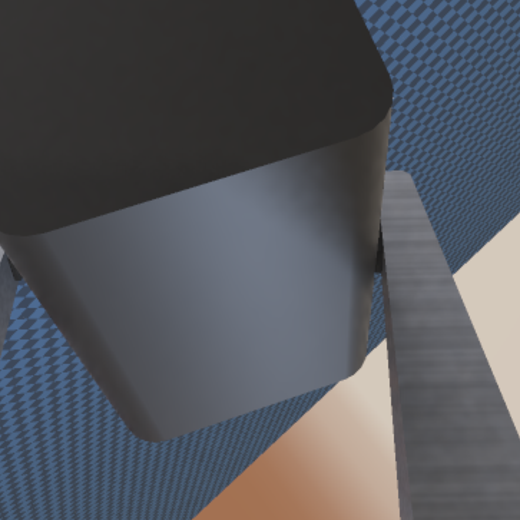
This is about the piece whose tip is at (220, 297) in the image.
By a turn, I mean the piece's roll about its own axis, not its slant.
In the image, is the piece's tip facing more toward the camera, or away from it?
away

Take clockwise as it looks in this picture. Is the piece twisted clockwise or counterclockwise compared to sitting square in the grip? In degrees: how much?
18 deg counterclockwise

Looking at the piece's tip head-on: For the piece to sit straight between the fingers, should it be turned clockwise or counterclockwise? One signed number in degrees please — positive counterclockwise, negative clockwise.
18
